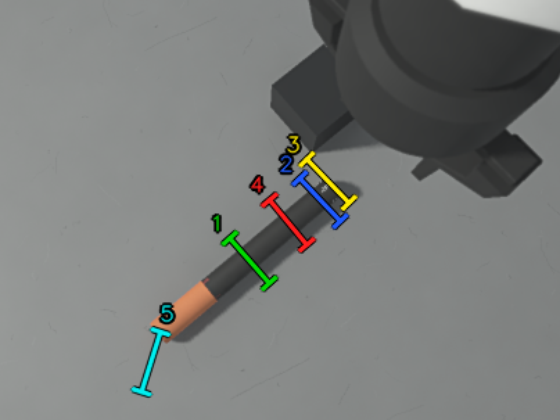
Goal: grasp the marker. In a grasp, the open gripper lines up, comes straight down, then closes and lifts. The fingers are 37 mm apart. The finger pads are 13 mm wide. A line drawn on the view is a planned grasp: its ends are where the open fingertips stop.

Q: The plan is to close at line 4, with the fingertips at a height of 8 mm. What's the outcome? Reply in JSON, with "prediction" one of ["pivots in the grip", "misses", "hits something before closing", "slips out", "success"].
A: {"prediction": "success"}
